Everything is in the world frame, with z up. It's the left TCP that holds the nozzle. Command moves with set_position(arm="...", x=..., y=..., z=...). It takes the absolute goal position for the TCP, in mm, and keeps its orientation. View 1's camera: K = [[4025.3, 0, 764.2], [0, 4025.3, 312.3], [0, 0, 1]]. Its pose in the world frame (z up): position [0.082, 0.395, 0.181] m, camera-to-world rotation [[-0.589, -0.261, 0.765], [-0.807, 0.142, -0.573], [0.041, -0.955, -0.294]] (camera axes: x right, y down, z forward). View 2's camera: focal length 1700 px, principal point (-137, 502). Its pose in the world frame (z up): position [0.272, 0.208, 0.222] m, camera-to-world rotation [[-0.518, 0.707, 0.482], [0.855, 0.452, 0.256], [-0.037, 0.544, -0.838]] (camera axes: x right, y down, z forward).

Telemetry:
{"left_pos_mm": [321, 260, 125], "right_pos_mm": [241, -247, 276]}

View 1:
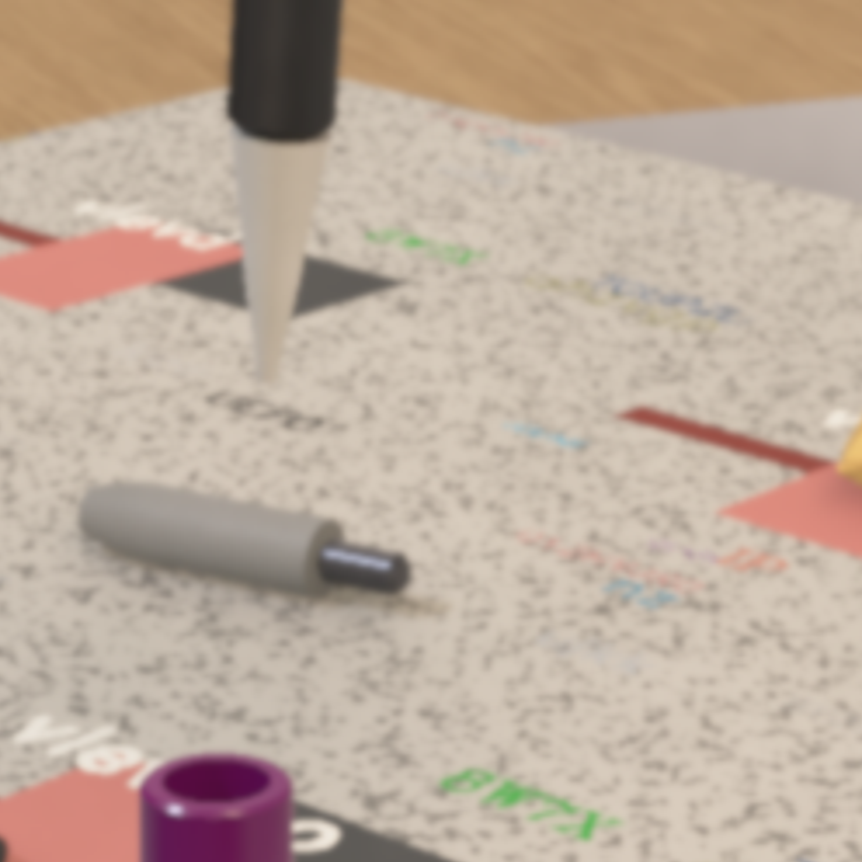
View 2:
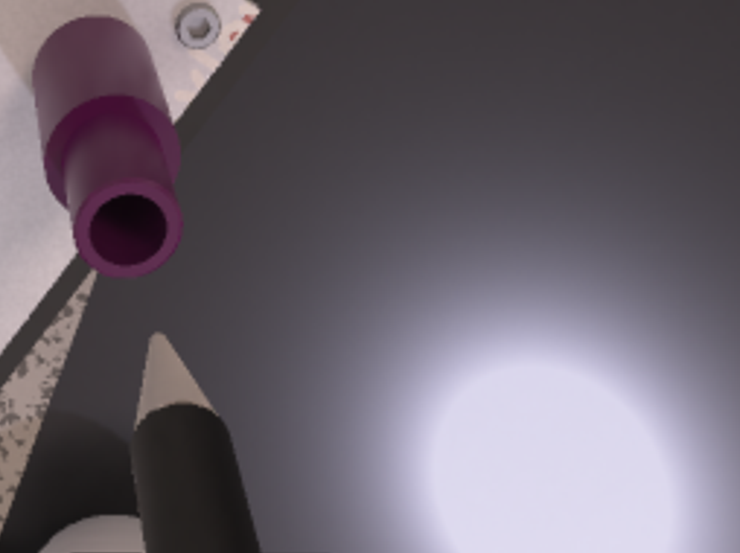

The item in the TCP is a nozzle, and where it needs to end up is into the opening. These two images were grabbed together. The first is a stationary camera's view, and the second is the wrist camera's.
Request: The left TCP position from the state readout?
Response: [321, 260, 125]
